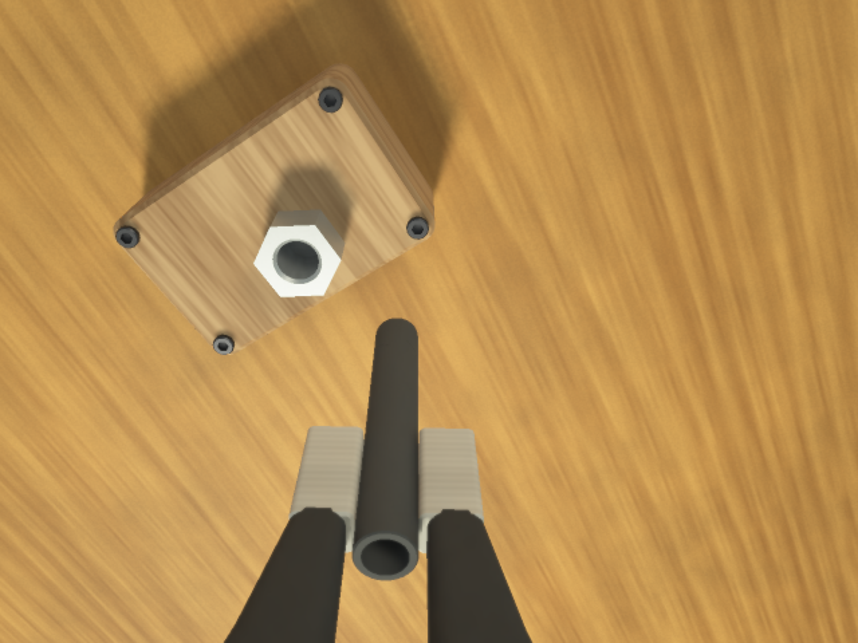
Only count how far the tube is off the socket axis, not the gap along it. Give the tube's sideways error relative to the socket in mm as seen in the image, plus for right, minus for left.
+29.6 mm

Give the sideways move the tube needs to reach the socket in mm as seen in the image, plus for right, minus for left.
-29.6 mm

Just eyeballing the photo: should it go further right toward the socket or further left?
It should go further left.
